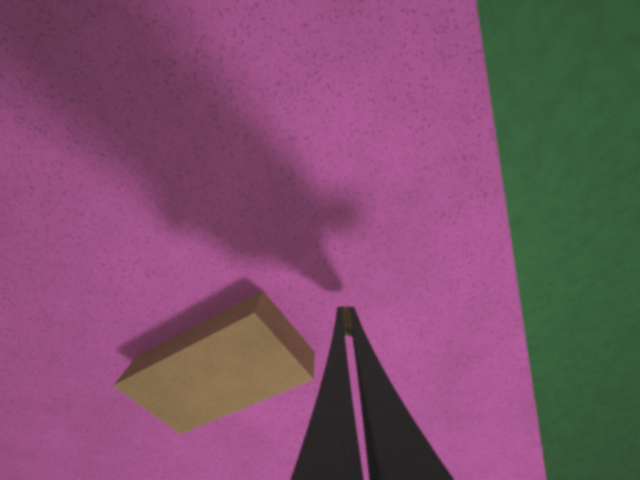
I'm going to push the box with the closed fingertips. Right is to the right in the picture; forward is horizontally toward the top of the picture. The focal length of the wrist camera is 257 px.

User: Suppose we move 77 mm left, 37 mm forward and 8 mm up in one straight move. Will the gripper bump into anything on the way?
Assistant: No.

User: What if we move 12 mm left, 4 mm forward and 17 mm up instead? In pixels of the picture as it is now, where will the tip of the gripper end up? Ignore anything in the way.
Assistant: [325, 325]

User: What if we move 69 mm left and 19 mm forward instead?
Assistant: [226, 282]

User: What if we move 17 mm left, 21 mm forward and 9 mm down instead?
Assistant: [316, 272]
